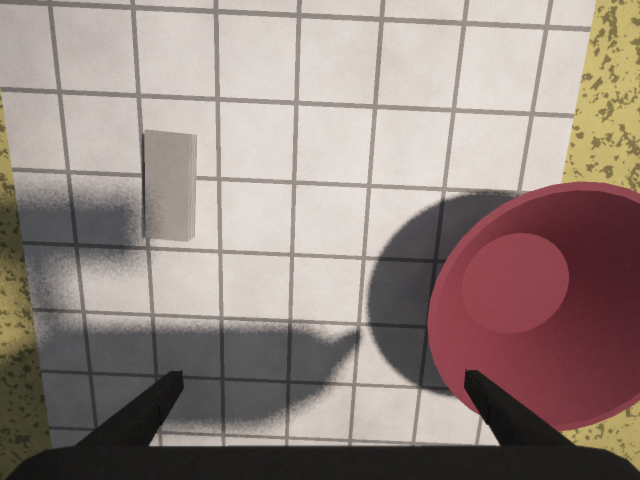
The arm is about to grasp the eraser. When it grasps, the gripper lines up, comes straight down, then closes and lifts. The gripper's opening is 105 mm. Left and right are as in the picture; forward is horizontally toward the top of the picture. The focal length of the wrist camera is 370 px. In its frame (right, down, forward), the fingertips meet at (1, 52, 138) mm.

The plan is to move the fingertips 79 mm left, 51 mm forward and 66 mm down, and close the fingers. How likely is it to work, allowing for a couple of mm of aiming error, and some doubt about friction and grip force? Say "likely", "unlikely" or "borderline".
likely
